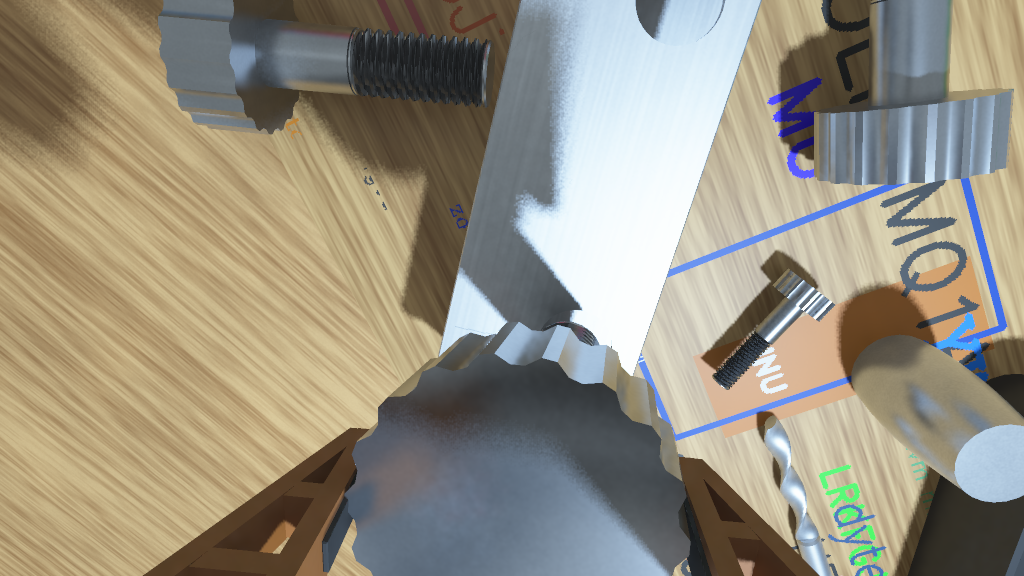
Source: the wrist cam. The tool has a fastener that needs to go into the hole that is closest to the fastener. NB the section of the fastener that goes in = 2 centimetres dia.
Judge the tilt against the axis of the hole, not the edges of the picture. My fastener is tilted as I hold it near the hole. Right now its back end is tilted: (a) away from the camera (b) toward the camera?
b
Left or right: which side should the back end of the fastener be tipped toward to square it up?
Right
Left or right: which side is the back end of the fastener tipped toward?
Left
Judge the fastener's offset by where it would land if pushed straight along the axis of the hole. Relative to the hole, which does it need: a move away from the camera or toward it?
away
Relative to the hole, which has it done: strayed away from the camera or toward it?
toward
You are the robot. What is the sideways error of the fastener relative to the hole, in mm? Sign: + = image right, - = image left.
-2.2 mm
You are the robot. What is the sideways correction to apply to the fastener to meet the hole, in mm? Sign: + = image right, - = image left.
+2.2 mm
